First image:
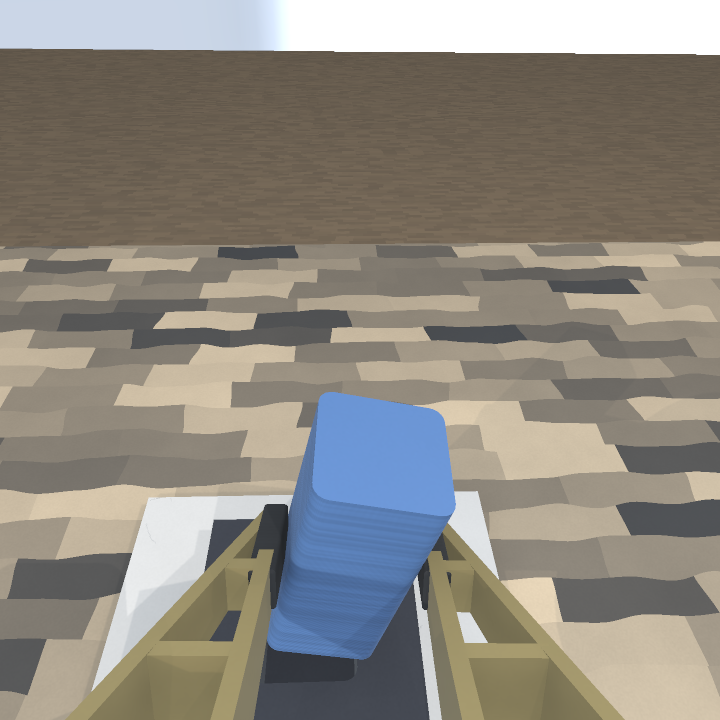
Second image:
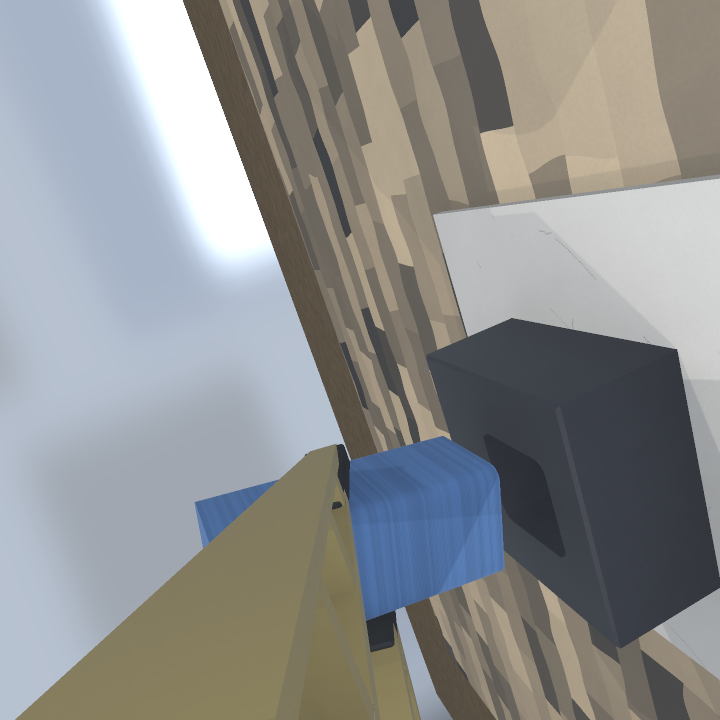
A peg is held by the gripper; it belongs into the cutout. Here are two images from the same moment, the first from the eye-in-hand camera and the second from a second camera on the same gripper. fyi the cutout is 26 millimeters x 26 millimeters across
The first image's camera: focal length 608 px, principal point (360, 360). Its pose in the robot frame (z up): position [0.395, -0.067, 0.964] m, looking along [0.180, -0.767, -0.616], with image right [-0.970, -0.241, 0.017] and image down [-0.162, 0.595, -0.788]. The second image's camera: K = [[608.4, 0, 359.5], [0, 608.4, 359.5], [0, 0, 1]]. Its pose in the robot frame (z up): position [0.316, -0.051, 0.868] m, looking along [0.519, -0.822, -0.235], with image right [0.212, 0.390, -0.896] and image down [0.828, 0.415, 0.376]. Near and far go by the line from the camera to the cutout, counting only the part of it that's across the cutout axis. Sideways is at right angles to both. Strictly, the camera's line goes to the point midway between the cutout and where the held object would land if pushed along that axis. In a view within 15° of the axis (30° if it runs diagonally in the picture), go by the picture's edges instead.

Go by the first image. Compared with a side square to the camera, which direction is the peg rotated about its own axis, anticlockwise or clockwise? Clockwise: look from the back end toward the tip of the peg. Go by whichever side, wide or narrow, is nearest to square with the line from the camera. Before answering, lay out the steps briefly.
Across its tip, its midline runs from (271, 596) to (373, 608)
Square to the camera, that would run from (275, 581) to (370, 623)
So it's rolled about 18° anticlockwise
So: anticlockwise
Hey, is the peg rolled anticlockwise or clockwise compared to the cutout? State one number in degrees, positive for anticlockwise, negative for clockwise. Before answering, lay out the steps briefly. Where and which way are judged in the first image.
Across its tip, its midline runs from (271, 596) to (373, 608)
Matched to the cutout, that would run from (271, 597) to (373, 606)
So it's rolled about 2° clockwise
So: -2
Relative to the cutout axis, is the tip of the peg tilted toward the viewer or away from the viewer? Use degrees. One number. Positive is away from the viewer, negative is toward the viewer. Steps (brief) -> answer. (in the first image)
Tip at (322, 602)
50 mm back along its center line: (371, 481)
If it were straight, that would be at (317, 464)
The difference has a component of 16.3 px toward the viewer
At about 3.9 px/mm, that's 16.3 / 3.9 = 4.2 mm
Its back end leans asin(4.2 / 50) = 5° that way, so its tip points away from the viewer
So: 5
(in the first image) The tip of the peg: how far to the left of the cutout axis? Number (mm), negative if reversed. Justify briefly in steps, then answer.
Tip at (322, 602), cutout at (306, 630)
Gap along the axis ≈ 13.3 mm
Pushed straight in, it lands at (324, 629)
Its miss has a component of 17.9 px to the right
Scale that way ≈ 3.86 px/mm
Offset = 17.9 / 3.86 = 4.6 mm
So: -4.6
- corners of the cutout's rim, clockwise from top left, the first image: (260, 586), (354, 584), (357, 680), (250, 683)
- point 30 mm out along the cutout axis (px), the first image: (301, 563)
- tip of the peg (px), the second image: (469, 500)
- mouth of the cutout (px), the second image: (522, 492)
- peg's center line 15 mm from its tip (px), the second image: (412, 518)
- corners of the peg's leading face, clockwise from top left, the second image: (438, 432), (499, 468), (505, 575), (445, 525)
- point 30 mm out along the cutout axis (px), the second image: (412, 548)
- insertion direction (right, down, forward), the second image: [0.90, -0.38, 0.24]
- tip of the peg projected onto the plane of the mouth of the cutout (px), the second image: (517, 476)
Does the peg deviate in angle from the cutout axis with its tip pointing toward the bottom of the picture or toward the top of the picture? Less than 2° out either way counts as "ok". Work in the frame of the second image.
down
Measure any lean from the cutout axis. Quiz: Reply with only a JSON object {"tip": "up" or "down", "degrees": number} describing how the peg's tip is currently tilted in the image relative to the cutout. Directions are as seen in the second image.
{"tip": "down", "degrees": 8}
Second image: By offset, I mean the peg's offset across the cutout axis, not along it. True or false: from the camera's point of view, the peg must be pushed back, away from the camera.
True
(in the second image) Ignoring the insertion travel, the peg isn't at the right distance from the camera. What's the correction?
Move it farther from the camera.
